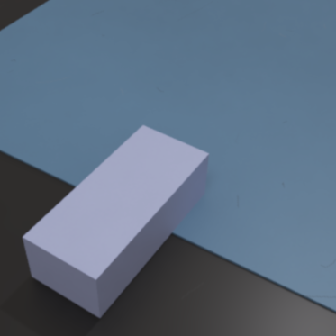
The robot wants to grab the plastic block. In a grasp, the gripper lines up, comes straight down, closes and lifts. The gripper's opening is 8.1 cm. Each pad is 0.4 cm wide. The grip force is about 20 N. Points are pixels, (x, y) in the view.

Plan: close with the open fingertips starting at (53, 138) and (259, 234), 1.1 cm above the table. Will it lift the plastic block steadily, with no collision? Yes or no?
Yes
